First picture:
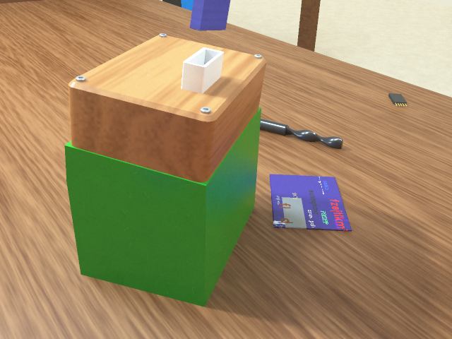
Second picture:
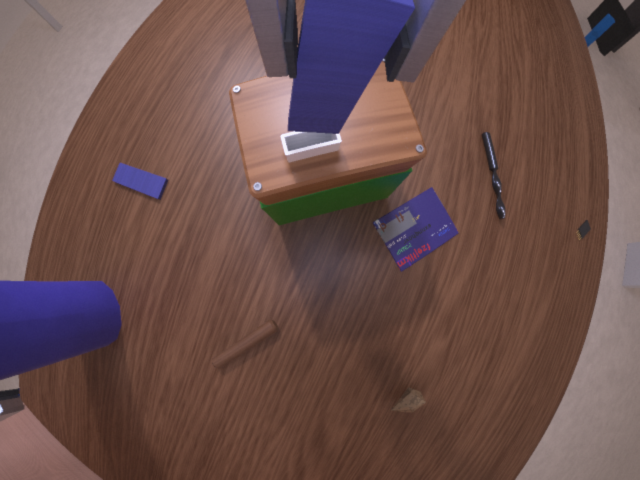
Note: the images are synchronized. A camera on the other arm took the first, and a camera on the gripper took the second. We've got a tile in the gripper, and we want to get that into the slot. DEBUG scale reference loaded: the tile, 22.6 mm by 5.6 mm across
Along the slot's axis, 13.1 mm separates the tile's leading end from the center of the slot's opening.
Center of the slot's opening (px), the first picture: [204, 56]
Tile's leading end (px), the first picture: [208, 29]
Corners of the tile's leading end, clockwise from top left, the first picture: [189, 28], [215, 27], [225, 30], [199, 30]
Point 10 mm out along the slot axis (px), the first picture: [206, 36]
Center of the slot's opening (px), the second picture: [310, 138]
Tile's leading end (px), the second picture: [313, 127]
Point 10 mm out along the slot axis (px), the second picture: [310, 130]
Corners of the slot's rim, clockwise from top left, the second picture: [284, 137], [333, 125], [337, 139], [287, 151]
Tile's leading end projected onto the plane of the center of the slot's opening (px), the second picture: [313, 137]
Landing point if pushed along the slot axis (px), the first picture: [205, 56]

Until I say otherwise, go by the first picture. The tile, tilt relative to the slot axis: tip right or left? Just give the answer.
Left

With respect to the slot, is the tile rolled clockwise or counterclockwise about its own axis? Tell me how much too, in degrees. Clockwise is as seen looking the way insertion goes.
Clockwise, 15°

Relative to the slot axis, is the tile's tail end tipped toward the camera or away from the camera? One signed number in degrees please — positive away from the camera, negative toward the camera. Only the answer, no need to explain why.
8

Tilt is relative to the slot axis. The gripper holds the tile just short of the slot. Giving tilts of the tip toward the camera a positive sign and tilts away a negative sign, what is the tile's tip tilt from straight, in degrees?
+8°

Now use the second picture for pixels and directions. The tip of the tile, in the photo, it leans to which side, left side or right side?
left

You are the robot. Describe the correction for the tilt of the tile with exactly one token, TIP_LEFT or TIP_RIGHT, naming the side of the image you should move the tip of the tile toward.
TIP_RIGHT
